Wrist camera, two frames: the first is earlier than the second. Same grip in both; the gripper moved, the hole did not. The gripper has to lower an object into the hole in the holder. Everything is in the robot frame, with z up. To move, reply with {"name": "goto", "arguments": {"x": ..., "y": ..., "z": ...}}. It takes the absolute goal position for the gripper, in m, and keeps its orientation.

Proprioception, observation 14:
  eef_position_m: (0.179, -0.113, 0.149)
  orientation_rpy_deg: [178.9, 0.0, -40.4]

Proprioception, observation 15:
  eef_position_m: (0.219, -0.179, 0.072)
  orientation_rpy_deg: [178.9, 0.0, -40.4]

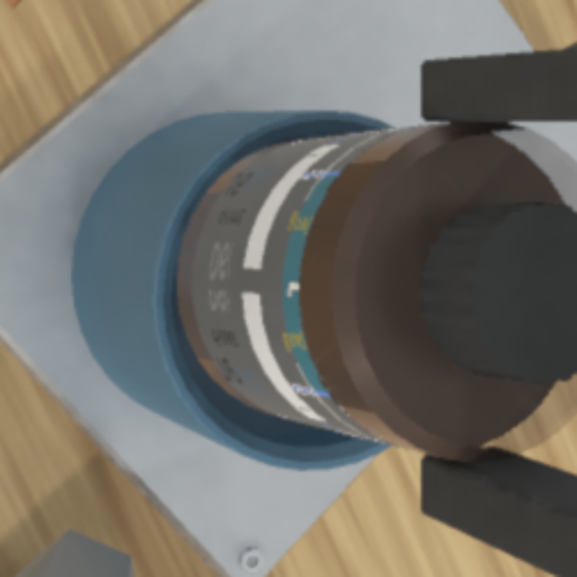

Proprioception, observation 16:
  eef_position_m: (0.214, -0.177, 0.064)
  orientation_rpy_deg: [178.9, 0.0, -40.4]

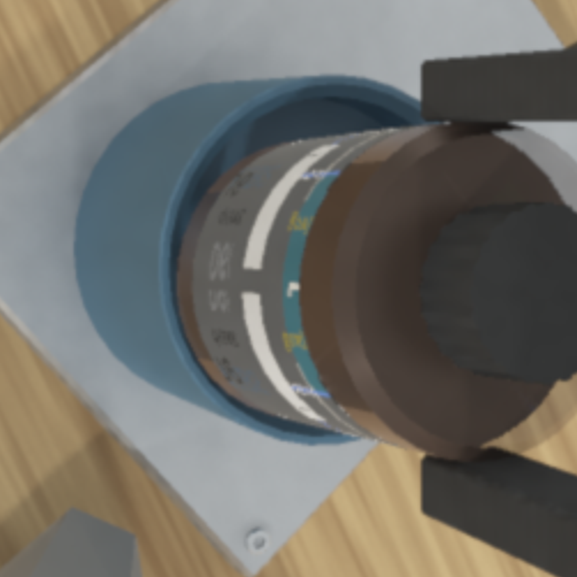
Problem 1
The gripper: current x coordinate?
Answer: 0.214 m

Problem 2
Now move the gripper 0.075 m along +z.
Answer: {"name": "goto", "arguments": {"x": 0.214, "y": -0.177, "z": 0.139}}
